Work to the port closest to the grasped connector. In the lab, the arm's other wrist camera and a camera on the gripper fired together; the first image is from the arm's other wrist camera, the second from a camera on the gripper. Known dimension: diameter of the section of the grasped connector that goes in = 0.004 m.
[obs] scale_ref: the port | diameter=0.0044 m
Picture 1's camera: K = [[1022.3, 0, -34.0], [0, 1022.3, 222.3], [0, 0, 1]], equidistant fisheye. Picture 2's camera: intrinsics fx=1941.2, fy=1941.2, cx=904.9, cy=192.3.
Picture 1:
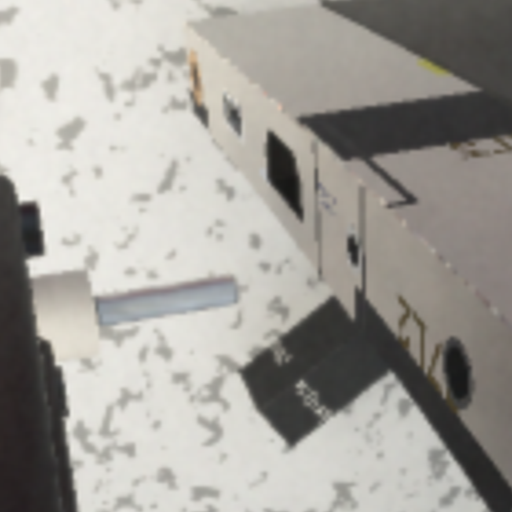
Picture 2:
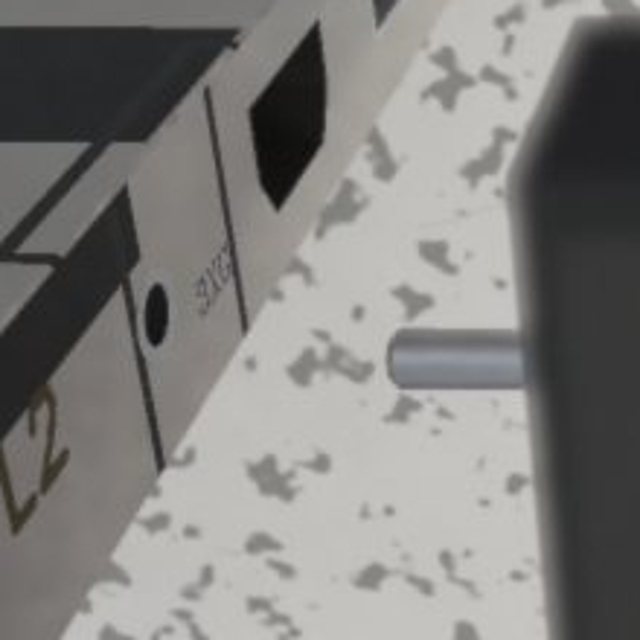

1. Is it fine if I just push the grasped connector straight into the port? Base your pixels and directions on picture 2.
No. Move the grasped connector 2.7 mm toward the top of the picture and 4.5 mm away from the viewer. Then push it straight in.
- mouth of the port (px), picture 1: [353, 250]
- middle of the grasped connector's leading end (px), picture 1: [237, 288]
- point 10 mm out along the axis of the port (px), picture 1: [281, 262]
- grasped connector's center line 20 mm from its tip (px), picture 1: [77, 314]
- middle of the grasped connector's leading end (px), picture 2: [391, 358]
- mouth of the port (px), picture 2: [156, 315]
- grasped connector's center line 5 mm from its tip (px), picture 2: [468, 359]
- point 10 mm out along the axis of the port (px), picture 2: [304, 316]
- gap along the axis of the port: 17.2 mm
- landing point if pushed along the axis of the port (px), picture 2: [128, 356]
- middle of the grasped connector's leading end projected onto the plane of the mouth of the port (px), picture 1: [367, 266]

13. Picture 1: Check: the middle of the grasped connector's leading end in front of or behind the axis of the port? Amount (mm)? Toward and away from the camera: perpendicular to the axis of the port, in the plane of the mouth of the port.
in front, 4.8 mm

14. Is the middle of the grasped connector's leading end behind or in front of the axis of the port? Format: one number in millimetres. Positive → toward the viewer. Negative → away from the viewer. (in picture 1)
4.8
